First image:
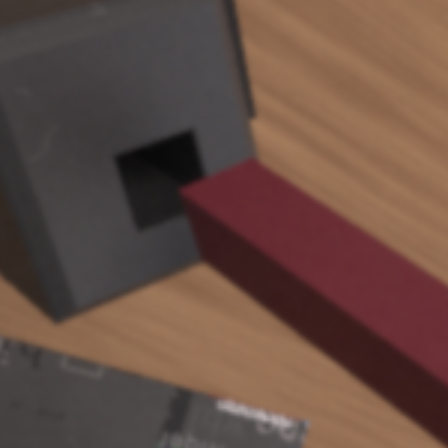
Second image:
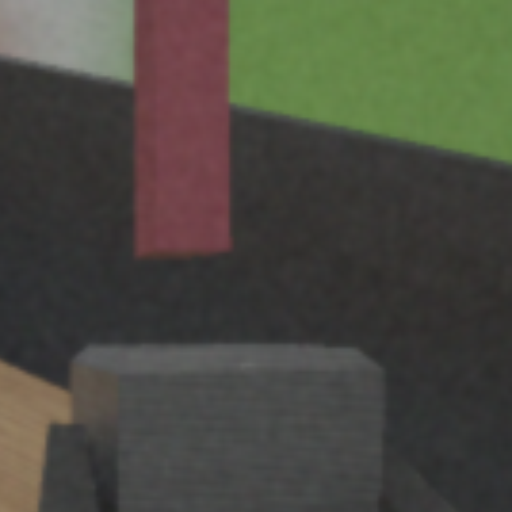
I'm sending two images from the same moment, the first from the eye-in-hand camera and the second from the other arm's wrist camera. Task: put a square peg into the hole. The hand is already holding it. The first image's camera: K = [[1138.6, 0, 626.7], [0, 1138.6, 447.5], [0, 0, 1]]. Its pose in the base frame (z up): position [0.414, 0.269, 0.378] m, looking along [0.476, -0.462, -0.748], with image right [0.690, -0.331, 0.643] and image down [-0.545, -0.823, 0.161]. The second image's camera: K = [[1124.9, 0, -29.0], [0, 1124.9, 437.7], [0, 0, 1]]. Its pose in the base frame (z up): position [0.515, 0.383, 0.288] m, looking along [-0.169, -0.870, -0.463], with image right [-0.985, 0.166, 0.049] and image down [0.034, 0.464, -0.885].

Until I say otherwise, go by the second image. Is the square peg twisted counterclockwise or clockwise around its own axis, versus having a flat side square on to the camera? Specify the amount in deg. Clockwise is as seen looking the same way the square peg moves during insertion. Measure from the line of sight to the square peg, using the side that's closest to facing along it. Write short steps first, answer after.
Across its leading end, its midline runs from (146, 253) to (217, 253)
Square to the camera, that would run from (144, 254) to (219, 252)
So it's rolled about 18° counterclockwise
Final answer: Counterclockwise, 18°
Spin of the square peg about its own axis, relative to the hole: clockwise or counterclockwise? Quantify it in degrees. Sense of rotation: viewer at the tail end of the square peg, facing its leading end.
Counterclockwise, 4°
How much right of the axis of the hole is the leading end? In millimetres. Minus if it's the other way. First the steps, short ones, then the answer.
Leading end at (181, 253), hole at (189, 346)
Gap along the axis ≈ 12.4 mm
Pushed straight in, it lands at (181, 346)
Its miss has a component of 7.9 px left
Scale that way ≈ 7.54 px/mm
Offset = 7.9 / 7.54 = 1.0 mm
Final answer: -1.0
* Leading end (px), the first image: (227, 209)
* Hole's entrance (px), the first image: (166, 181)
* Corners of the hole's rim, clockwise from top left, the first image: (114, 157), (193, 129), (212, 204), (138, 233)
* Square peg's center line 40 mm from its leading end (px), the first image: (441, 361)
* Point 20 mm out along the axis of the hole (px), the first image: (253, 239)
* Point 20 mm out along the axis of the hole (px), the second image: (190, 196)
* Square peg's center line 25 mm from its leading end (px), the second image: (180, 62)
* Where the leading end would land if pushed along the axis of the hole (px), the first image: (173, 174)
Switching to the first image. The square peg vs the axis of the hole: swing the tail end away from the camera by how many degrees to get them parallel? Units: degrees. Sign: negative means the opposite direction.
-2
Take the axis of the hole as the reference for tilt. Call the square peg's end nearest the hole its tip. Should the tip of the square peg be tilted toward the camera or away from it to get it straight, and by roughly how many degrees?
Away from the camera, 2°
